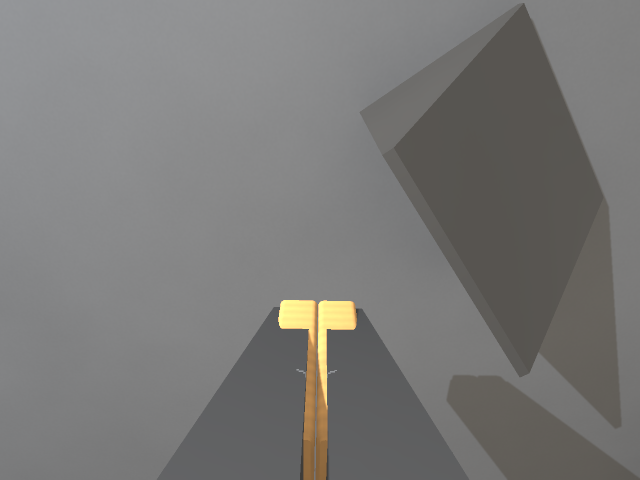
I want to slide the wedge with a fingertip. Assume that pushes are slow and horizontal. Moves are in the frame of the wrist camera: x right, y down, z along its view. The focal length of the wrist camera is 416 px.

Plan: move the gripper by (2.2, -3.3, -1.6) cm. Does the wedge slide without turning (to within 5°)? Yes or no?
No

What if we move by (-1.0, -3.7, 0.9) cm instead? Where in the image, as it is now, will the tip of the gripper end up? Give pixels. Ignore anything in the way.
(270, 145)

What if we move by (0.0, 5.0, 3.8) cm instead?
(318, 467)

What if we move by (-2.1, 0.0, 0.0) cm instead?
(209, 321)
